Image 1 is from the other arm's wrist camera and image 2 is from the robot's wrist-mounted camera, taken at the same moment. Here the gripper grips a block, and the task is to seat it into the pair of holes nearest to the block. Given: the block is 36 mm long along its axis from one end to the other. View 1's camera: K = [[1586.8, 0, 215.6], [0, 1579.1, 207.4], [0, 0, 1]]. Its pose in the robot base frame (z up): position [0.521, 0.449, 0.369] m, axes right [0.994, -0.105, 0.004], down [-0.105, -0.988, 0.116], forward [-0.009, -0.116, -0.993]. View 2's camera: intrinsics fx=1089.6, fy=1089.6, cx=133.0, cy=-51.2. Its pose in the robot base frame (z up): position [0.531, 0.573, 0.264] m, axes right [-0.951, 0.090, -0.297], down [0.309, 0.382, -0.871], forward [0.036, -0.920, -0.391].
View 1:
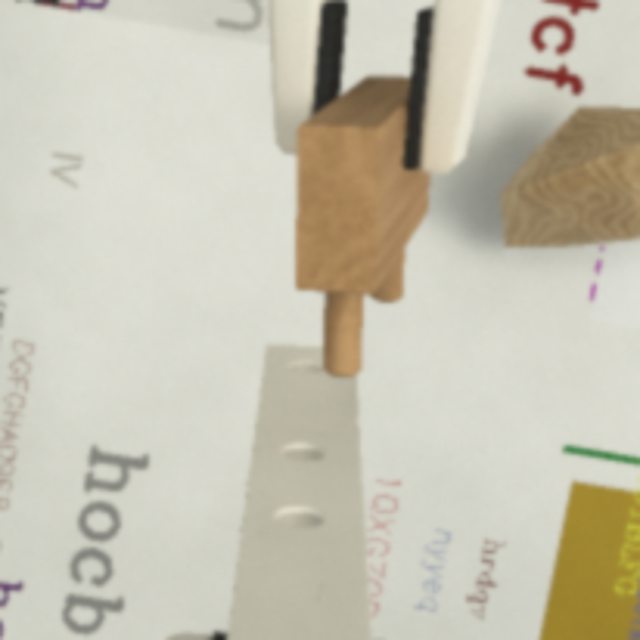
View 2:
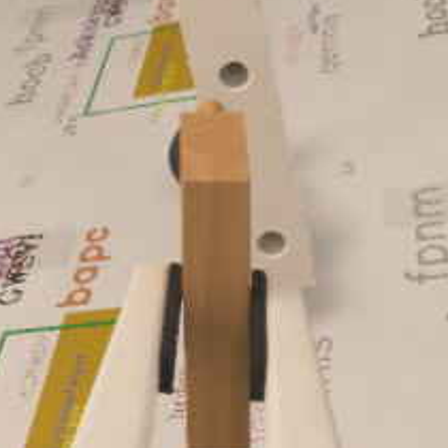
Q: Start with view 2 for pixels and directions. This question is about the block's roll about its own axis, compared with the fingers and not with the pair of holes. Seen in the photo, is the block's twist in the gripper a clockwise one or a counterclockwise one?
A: It's a counterclockwise twist.
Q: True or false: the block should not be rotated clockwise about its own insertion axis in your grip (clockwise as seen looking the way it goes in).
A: False
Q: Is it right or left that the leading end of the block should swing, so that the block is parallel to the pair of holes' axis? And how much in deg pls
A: Right, 1.5°
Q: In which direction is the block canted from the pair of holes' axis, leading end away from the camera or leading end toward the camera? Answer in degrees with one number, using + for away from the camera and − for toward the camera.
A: 0.5
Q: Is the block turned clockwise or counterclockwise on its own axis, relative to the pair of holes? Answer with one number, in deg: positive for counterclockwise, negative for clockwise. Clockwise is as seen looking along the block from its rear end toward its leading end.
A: -11.0
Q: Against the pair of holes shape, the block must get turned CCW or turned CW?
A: CCW
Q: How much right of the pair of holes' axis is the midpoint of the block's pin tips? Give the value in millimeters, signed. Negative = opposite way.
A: -8.5
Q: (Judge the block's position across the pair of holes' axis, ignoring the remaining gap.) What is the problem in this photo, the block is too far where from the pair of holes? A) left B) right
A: A
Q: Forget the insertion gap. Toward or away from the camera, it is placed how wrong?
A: Too far away from the camera
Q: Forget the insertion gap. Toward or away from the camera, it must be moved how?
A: Toward the camera
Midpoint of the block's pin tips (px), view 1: (366, 333)
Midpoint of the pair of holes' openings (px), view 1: (305, 406)
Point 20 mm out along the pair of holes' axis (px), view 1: (311, 279)
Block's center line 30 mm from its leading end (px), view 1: (371, 137)
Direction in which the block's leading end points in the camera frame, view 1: [0.00, 0.98, 0.21]
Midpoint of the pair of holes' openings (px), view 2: (253, 162)
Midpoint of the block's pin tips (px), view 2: (211, 202)
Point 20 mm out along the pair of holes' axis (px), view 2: (257, 219)
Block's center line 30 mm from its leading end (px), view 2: (216, 300)
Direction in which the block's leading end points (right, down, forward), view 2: [0.04, -0.33, 0.94]
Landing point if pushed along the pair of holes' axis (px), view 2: (211, 169)
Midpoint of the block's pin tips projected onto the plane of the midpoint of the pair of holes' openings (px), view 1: (362, 409)
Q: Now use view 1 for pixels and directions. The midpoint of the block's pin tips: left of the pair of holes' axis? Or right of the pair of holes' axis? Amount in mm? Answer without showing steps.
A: Right, 8.6 mm
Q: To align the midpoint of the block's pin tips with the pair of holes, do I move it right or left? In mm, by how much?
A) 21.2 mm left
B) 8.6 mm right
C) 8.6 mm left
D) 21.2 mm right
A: C
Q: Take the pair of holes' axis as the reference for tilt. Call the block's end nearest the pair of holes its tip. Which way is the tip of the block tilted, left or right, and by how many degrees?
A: Right, 1.5 degrees
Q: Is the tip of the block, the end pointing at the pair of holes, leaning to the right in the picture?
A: Yes
